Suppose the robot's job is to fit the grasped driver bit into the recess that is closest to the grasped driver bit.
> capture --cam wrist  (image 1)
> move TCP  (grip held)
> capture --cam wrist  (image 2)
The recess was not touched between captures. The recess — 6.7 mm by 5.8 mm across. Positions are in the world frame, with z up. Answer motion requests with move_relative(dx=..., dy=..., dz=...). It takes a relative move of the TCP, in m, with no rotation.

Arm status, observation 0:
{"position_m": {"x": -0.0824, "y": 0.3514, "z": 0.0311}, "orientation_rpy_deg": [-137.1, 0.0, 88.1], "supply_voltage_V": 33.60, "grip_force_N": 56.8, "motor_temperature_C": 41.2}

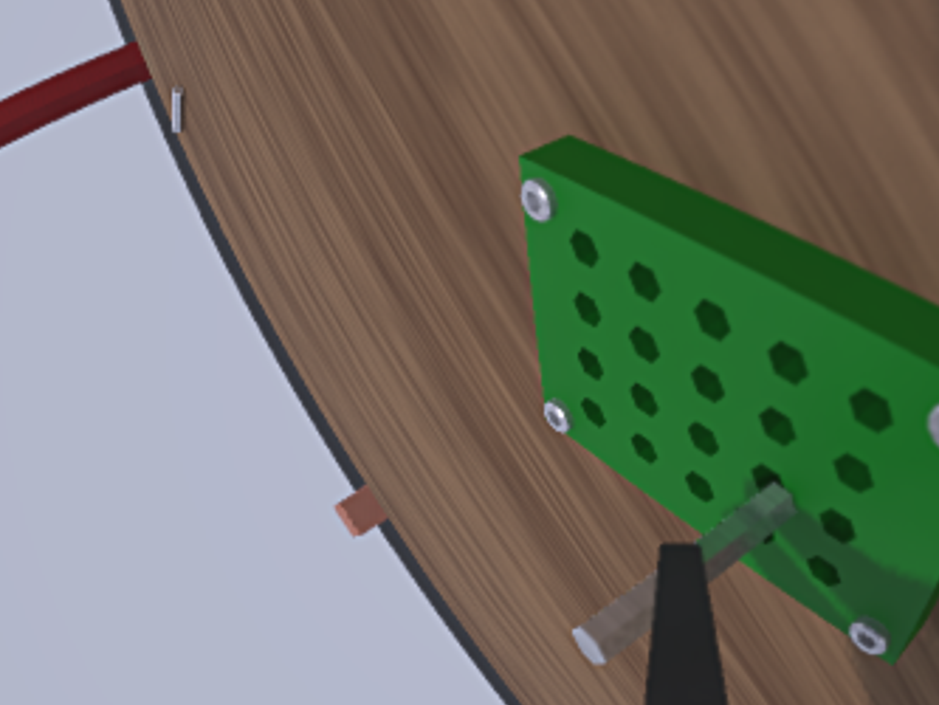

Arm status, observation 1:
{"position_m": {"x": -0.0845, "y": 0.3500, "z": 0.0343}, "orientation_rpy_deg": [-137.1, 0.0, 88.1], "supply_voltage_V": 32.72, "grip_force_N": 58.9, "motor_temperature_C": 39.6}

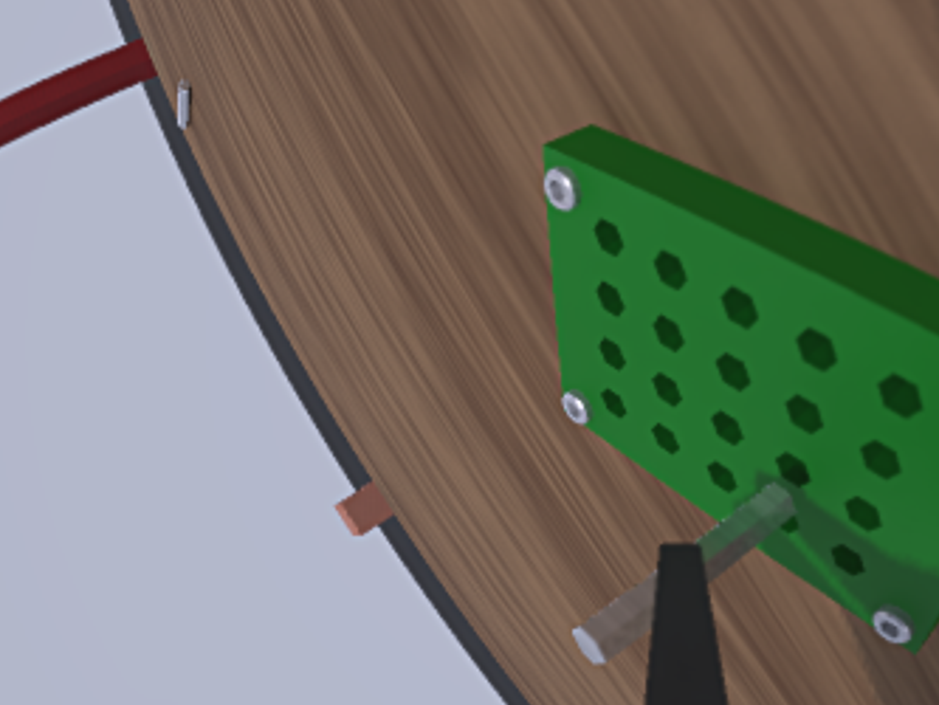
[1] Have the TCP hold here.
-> move_relative(dx=0.0000, dy=0.0000, dz=0.0000)
